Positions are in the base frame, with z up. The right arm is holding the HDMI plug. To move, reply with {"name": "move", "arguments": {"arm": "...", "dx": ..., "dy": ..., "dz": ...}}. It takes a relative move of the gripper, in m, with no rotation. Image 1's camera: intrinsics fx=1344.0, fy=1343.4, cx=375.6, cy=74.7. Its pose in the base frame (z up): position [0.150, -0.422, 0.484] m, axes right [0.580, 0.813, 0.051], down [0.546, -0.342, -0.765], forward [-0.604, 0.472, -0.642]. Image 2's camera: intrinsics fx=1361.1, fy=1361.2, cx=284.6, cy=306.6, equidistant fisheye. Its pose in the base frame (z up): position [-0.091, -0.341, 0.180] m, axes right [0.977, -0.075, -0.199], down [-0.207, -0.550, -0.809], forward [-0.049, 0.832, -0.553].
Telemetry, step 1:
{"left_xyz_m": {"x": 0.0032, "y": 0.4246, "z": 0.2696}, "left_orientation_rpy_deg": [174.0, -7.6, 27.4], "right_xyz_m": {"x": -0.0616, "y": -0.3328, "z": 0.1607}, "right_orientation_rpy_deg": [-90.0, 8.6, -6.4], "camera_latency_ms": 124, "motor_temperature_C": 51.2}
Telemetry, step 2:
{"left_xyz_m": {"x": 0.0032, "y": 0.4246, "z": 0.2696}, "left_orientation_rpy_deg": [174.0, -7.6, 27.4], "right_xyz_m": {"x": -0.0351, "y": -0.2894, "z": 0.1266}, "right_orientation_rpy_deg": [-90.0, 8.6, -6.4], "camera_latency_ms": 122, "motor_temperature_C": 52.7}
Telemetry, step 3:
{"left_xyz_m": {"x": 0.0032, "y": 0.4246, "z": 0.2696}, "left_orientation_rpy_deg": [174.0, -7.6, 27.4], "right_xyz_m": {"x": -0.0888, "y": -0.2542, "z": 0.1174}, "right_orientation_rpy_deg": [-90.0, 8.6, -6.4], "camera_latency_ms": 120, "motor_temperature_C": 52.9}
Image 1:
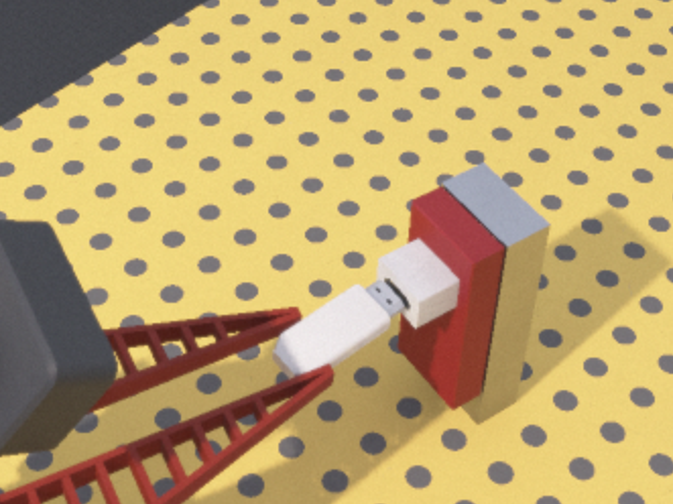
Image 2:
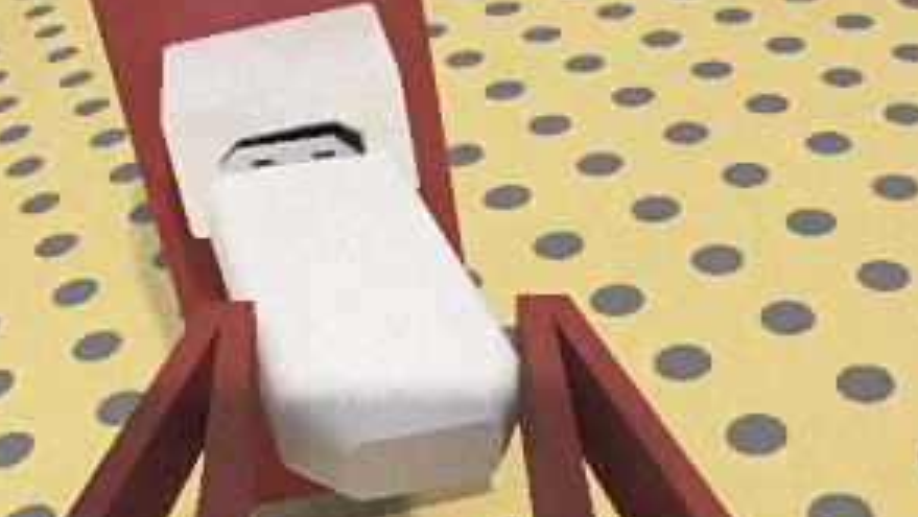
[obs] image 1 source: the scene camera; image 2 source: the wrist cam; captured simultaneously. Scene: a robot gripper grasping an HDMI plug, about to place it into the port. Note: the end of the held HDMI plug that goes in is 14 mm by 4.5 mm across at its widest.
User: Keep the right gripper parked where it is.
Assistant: {"name": "move", "arguments": {"arm": "right", "dx": 0.0000, "dy": 0.0000, "dz": 0.0000}}
